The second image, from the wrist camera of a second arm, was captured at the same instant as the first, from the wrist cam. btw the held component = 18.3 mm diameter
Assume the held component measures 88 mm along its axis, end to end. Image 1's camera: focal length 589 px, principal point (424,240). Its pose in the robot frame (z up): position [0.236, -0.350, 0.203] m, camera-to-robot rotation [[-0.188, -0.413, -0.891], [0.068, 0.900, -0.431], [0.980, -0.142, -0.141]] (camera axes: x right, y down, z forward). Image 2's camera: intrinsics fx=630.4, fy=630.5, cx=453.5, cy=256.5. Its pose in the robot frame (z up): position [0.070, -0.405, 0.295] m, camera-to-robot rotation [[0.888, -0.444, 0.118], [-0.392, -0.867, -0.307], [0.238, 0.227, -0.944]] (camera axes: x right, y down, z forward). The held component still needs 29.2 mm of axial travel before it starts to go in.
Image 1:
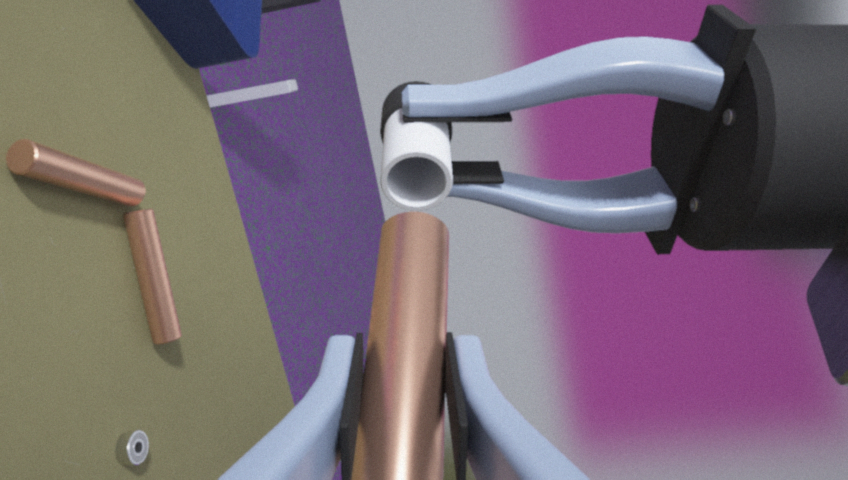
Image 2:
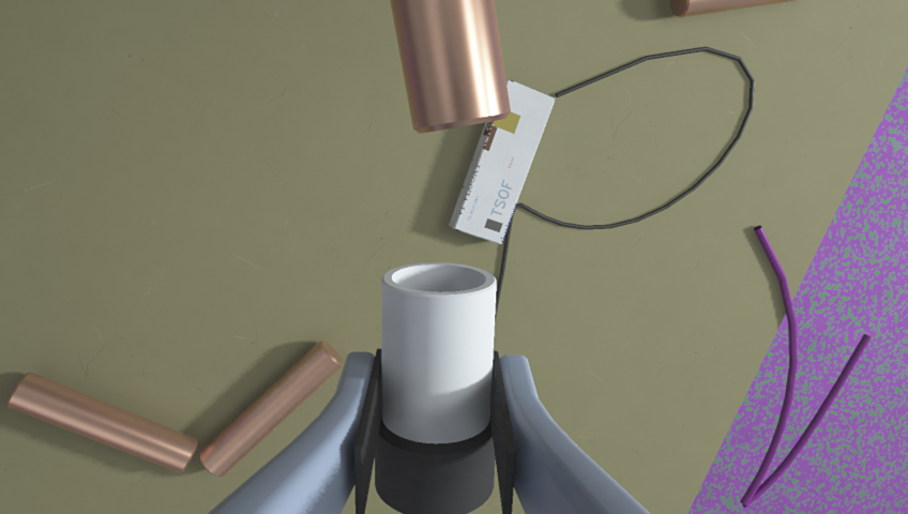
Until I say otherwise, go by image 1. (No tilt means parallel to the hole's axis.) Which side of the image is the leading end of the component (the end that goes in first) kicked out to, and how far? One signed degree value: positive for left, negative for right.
-3°

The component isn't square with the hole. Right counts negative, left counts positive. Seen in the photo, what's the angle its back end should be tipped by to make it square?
-3°

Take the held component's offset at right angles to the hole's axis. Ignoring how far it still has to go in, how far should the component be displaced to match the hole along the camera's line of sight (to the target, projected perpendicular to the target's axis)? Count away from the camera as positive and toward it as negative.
+3.7 mm

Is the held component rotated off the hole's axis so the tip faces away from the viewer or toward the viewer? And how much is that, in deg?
toward, 11 deg

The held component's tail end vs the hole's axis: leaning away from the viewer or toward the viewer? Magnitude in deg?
away, 11 deg
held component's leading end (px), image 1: (415,231)
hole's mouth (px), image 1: (416,182)
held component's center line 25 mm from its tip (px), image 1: (409,310)
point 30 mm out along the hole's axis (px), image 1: (416,244)
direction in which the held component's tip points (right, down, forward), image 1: [0.05, -0.77, 0.63]
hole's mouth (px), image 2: (439,277)
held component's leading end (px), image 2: (462,126)
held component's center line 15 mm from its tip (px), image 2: (448,42)
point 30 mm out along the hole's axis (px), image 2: (442,121)
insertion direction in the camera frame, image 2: [-0.03, 0.97, 0.26]
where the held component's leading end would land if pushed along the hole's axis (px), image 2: (458,277)
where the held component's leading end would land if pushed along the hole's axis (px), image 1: (415,172)
